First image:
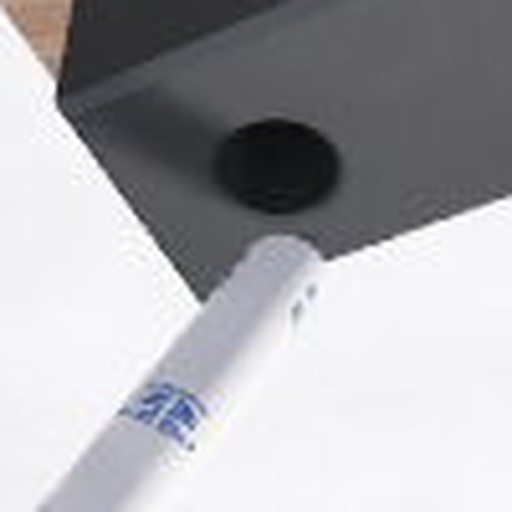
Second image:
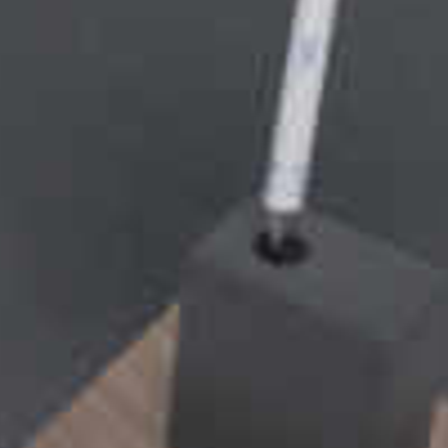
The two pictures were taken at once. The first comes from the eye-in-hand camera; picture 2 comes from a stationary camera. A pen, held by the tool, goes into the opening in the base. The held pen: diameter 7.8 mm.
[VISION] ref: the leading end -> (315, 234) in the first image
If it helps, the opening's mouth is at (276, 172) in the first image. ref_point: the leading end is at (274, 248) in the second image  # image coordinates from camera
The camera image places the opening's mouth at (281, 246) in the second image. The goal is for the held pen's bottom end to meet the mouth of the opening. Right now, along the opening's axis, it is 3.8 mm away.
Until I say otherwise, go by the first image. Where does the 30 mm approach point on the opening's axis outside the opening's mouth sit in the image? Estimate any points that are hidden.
(268, 389)
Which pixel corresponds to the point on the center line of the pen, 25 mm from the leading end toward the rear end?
(229, 346)
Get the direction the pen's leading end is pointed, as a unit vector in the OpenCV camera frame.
[0.51, -0.32, 0.80]
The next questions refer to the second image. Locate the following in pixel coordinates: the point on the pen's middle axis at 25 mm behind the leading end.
(294, 133)
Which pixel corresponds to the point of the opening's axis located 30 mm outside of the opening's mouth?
(296, 132)
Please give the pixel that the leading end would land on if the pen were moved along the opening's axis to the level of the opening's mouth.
(273, 262)
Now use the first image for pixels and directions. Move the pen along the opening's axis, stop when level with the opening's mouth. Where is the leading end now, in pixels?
(316, 209)
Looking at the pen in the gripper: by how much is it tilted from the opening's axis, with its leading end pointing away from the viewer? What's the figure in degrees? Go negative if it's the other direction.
14.7
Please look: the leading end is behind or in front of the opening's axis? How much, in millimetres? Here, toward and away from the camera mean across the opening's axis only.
4 mm behind
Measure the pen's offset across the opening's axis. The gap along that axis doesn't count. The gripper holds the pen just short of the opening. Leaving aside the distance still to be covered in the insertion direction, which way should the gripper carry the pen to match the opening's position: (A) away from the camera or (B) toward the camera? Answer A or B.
B
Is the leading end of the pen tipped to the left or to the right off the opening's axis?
right
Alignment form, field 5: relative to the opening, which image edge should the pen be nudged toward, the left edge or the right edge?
Left edge
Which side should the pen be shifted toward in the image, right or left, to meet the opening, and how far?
Left, 4 mm
